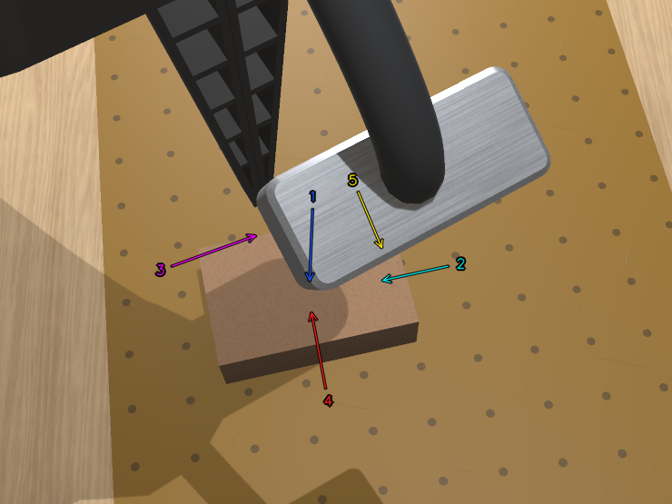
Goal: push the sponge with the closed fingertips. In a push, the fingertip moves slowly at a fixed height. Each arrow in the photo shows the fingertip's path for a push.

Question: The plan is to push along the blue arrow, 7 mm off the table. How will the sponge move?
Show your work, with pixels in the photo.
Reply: The push goes from (312, 209) to (309, 280).
In the photo, it goes mostly down.
The center of mass is at (307, 295). Projected to the push's height, it's at (308, 301).
The push's line passes through the center of mass.
Pushing down, through the center of mass, slides it with almost no turn.
Answer: It slides along with almost no turn.
